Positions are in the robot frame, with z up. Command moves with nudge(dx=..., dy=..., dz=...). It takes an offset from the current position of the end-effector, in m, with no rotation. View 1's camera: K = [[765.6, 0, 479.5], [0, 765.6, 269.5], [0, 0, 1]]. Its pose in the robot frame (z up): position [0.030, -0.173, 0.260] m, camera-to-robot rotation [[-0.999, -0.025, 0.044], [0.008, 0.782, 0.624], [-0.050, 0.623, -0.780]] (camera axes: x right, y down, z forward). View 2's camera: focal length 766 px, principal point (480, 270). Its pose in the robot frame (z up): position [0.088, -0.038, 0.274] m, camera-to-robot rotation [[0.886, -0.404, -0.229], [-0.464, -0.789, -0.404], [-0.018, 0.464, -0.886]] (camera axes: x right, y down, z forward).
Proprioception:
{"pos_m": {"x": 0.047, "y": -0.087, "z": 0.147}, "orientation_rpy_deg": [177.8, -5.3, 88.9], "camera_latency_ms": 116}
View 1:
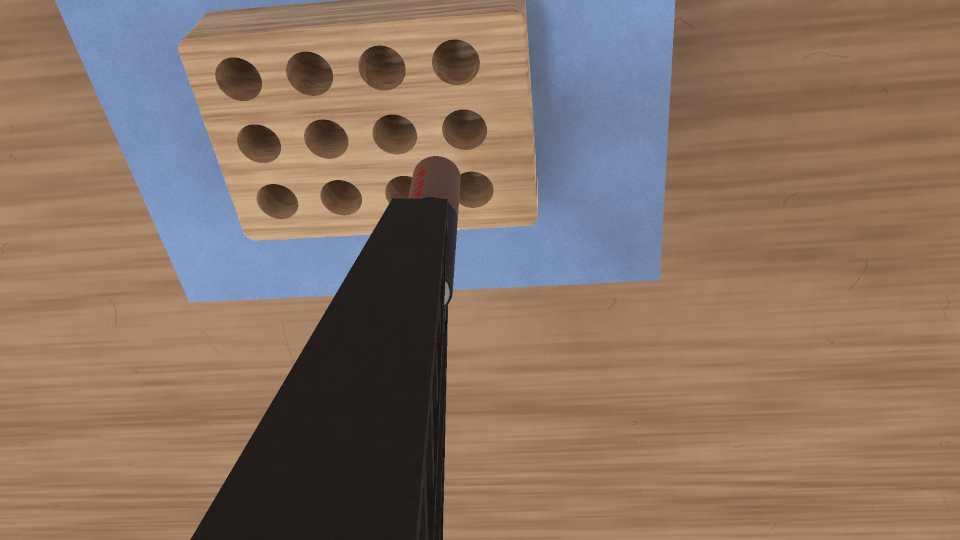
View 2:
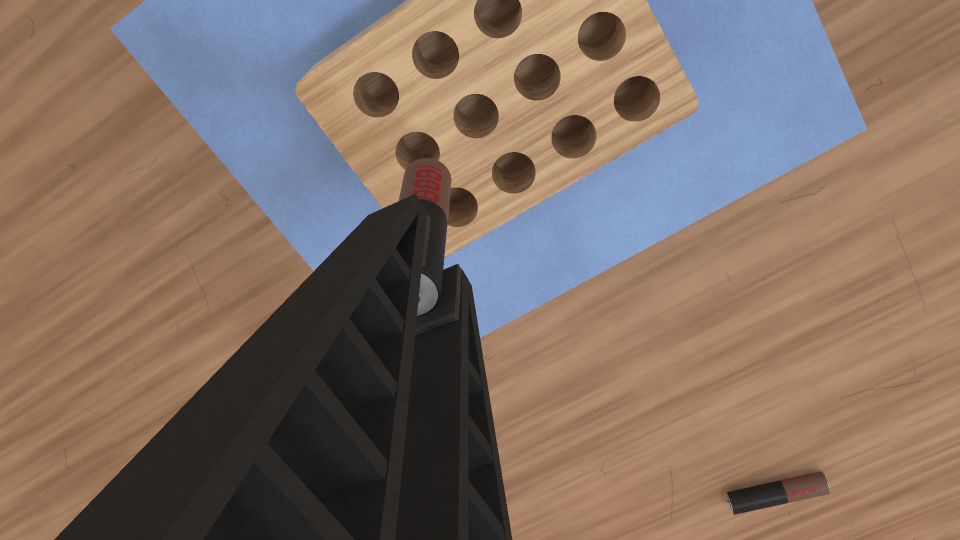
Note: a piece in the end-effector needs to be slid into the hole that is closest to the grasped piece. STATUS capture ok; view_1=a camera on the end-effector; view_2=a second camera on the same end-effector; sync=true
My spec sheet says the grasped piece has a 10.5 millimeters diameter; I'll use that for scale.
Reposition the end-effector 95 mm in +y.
nudge(dx=0.000, dy=0.095, dz=0.000)

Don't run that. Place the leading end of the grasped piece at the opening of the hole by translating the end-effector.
nudge(dx=-0.005, dy=0.000, dz=-0.022)
